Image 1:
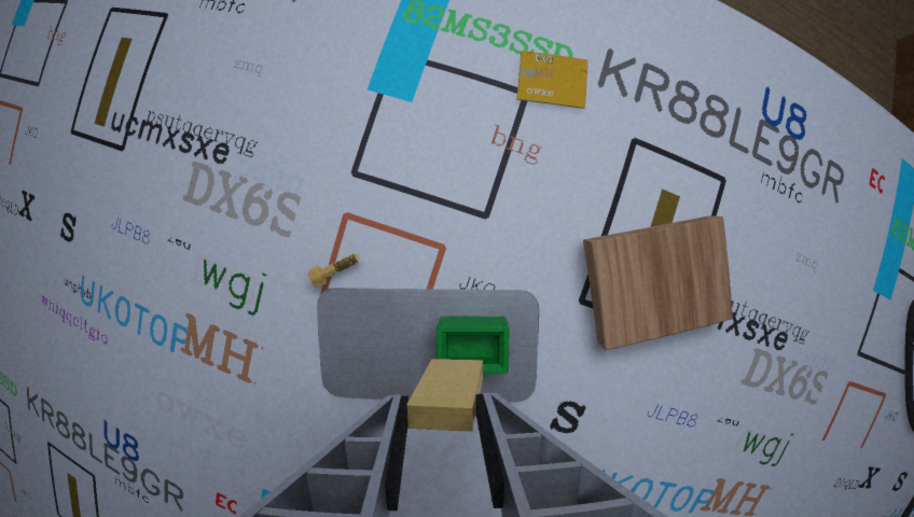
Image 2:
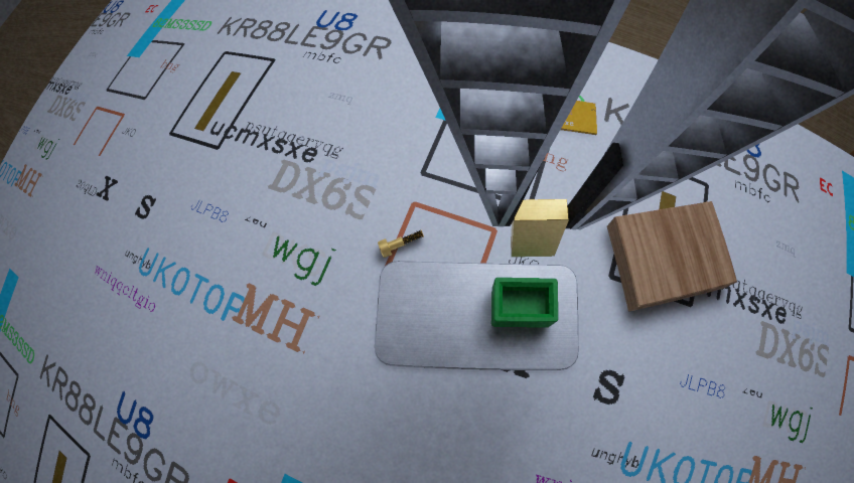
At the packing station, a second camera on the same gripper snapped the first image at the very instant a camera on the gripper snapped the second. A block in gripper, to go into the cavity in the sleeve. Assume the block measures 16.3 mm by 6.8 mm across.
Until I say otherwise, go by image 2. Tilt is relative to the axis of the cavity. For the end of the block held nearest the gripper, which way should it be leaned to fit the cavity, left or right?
right
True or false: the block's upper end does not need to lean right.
false
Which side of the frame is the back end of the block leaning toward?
Left
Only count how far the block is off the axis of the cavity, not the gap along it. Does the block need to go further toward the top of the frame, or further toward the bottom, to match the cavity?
Further toward the bottom
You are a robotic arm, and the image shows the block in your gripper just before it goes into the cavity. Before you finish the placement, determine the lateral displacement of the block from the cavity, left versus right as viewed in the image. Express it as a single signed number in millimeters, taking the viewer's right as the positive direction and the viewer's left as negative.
-4.4 mm
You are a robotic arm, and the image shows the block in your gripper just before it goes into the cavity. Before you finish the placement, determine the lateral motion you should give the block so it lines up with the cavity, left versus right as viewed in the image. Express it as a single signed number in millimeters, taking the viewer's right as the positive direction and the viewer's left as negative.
+4.4 mm
